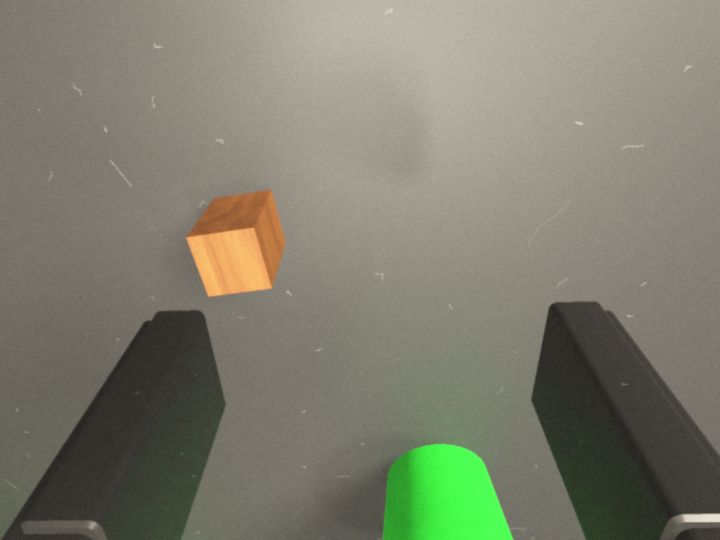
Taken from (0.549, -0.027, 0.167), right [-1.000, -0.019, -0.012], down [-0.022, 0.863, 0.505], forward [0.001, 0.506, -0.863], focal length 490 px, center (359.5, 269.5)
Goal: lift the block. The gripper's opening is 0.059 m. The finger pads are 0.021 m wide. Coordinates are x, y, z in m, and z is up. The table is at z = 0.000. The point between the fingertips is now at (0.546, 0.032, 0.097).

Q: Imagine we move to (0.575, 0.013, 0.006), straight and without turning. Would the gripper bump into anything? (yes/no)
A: no
